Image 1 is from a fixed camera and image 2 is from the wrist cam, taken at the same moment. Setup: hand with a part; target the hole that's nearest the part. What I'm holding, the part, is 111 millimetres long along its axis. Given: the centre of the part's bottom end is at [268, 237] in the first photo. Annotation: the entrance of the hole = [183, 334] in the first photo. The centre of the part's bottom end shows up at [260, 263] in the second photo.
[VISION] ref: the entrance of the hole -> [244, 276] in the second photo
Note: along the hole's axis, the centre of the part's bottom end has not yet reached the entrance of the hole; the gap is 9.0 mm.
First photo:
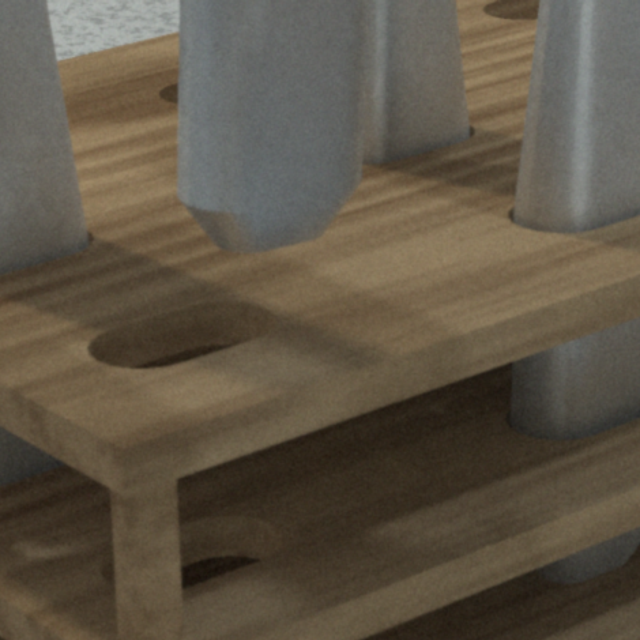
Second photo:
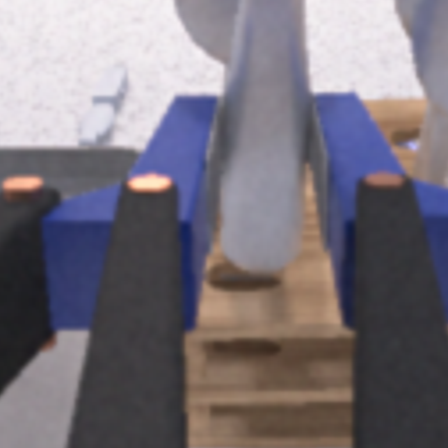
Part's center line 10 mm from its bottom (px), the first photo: [272, 109]
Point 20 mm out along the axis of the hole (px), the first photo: [173, 88]
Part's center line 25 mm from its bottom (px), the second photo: [265, 156]
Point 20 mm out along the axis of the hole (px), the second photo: [241, 196]
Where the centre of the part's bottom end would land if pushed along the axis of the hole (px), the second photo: [261, 297]
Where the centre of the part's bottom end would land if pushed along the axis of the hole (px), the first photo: [271, 347]
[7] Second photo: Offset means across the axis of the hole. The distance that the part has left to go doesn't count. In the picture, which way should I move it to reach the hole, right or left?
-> left
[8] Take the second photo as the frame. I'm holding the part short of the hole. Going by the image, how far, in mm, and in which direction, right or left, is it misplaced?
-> 3.3 mm, right
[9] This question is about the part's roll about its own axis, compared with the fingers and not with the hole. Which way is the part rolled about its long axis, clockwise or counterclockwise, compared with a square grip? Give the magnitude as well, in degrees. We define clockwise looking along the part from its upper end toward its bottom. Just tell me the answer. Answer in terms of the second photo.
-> 0 deg
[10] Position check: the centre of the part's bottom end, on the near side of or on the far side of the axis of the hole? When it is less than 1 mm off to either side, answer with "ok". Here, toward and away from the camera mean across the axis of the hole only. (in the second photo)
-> Near side
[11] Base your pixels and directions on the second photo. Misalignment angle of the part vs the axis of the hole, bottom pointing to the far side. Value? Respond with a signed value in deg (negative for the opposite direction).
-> 1
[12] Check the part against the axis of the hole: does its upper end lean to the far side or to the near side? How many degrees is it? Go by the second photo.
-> 1 deg to the near side
